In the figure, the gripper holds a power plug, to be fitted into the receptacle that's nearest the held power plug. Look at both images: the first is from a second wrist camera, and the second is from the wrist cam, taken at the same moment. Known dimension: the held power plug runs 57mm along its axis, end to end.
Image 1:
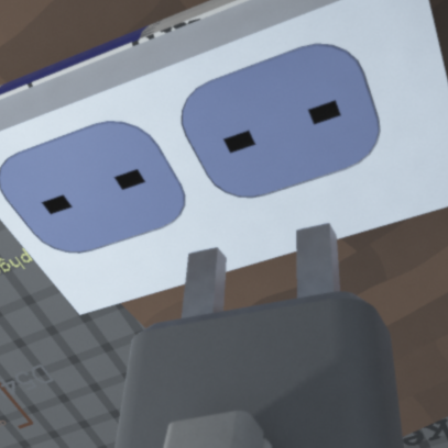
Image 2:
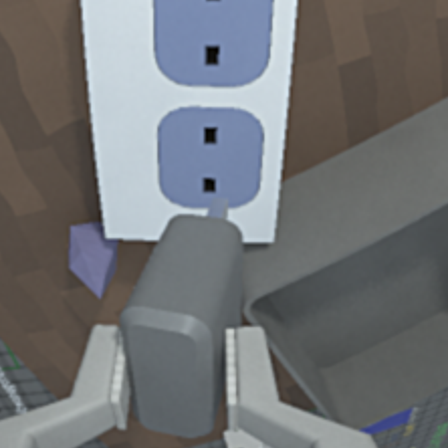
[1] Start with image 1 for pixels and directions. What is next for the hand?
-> Swing the power plug's tail end 4° right and 14° to the near side, pivoting on its tip. Shift the power plug 0.62 cm right and 0.18 cm to the far side. Then guide it straight in.
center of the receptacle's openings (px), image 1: (281, 127)
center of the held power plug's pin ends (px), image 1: (260, 242)
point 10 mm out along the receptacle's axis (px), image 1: (283, 150)
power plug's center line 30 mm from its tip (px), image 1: (256, 401)
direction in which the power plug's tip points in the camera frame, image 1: [0.04, -0.78, 0.62]
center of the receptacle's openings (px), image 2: (210, 161)
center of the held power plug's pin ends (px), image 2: (220, 237)
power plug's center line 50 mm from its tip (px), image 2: (174, 364)
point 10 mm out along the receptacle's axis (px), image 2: (209, 179)
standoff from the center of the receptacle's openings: 4.31 cm
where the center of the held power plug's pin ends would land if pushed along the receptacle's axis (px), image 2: (220, 149)
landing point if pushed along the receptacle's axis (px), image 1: (255, 123)
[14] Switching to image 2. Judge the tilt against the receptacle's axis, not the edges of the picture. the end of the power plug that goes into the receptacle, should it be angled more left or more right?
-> left
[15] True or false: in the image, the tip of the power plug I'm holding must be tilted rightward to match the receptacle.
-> False
